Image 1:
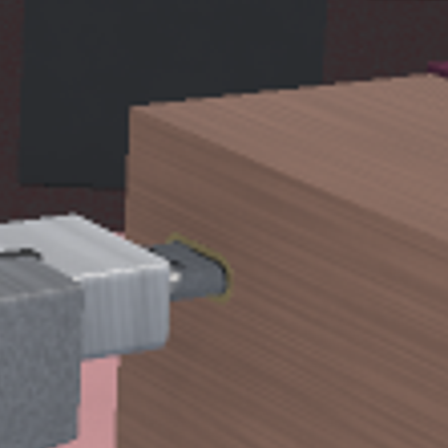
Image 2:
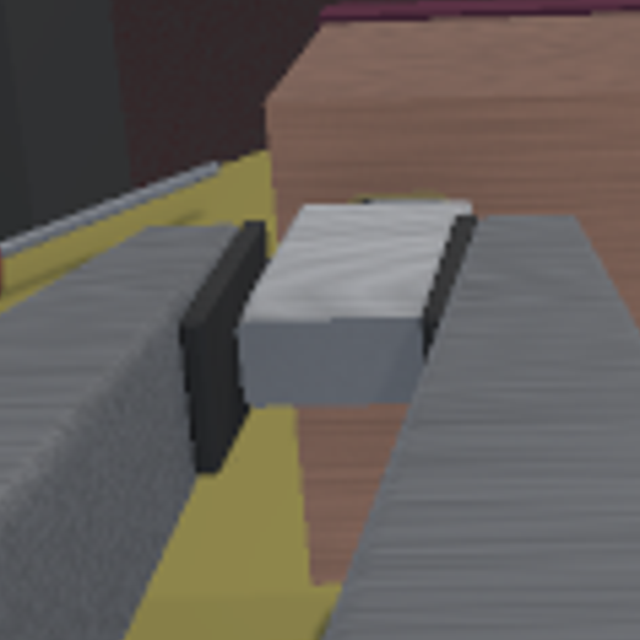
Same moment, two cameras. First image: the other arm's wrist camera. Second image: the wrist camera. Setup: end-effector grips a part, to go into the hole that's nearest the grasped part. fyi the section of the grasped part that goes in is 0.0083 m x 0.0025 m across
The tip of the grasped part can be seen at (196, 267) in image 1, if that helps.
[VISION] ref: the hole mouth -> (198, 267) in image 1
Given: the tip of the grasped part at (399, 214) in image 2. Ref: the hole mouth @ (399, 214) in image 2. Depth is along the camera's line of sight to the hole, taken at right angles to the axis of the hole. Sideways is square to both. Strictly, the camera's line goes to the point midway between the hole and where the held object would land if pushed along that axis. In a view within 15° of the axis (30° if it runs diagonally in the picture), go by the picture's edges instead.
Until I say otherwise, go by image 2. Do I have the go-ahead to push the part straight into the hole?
Yes. It's lined up and straight, so push it straight in.
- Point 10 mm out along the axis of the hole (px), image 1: (91, 283)
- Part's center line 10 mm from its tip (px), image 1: (89, 283)
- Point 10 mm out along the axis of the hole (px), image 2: (384, 251)
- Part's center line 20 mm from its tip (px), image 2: (366, 293)
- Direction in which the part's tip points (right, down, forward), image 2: [0.03, -0.31, 0.95]
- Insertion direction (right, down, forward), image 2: [0.03, -0.31, 0.95]
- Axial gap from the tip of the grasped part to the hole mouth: 0.1 mm
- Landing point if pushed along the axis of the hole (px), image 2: (400, 214)
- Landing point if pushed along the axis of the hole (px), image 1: (198, 267)
